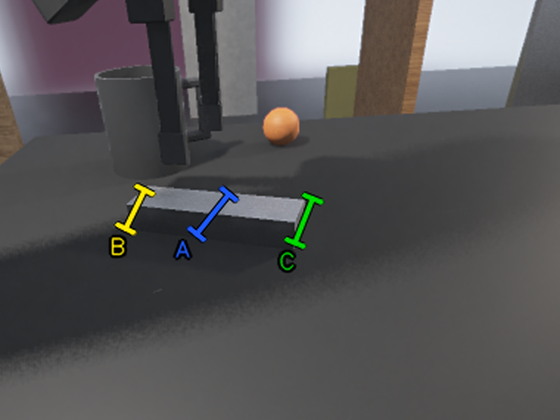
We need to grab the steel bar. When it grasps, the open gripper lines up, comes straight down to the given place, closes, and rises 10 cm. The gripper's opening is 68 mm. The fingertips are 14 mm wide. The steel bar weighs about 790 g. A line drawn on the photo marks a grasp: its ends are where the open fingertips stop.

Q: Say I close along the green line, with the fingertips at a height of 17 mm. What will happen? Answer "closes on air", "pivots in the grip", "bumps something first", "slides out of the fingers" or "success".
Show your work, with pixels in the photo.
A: Open fingertips: (295, 242) and (312, 198)
Way in: clear.
The fingers overlap it by 5 mm from their tips.
Width at the pads: 35 mm
Once gripped, the pads press on it head-on.
Weight: about 790 g
Center of mass: (214, 215), 64 mm horizontally from the middle of where it's gripped
That's more twist than the pads can resist.
Answer: pivots in the grip
